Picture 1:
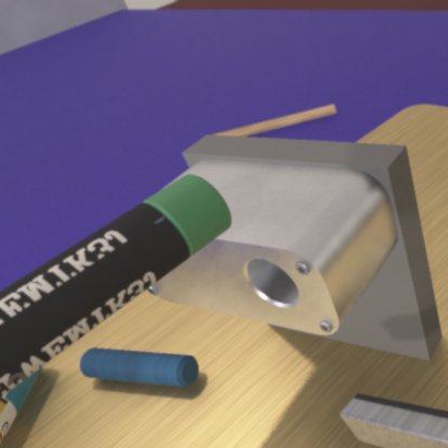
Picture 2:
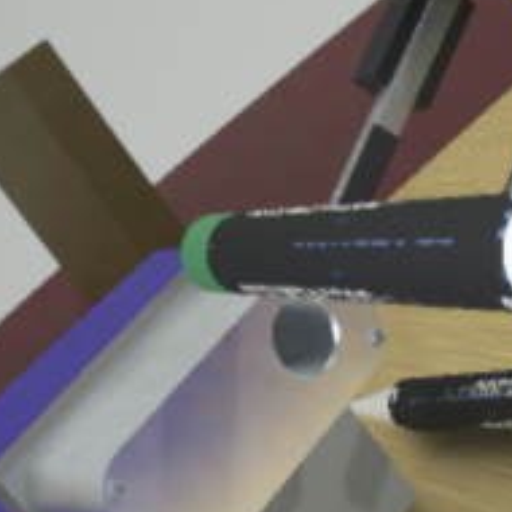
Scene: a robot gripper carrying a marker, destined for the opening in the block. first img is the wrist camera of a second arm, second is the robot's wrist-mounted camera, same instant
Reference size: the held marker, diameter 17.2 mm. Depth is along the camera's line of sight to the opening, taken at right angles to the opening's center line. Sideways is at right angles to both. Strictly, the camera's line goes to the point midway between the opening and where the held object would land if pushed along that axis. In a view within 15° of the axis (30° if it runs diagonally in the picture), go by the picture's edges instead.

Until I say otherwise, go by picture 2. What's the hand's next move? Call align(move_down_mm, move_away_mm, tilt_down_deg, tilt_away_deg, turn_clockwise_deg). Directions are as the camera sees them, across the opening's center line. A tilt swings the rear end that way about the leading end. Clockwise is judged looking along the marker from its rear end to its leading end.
align(22.0, 21.0, -6, 9, 0)
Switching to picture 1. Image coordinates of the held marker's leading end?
(210, 200)
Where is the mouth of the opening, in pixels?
(271, 283)
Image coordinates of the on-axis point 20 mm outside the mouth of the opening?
(230, 330)
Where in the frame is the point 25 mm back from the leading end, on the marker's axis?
(129, 255)
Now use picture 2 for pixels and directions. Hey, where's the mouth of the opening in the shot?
(305, 336)
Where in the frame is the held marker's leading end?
(215, 253)
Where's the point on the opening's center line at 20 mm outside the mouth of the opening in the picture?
(358, 329)
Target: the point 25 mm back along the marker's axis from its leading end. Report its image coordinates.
(263, 253)
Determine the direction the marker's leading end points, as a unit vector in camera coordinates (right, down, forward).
[-0.61, 0.01, 0.79]
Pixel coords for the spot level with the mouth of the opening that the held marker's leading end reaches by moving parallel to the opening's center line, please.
(211, 254)
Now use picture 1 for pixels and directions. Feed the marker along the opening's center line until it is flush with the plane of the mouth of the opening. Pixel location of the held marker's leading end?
(213, 197)
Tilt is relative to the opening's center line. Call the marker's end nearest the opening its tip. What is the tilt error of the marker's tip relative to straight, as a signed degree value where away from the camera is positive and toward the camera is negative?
-9.1°
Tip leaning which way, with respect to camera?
Toward the camera.
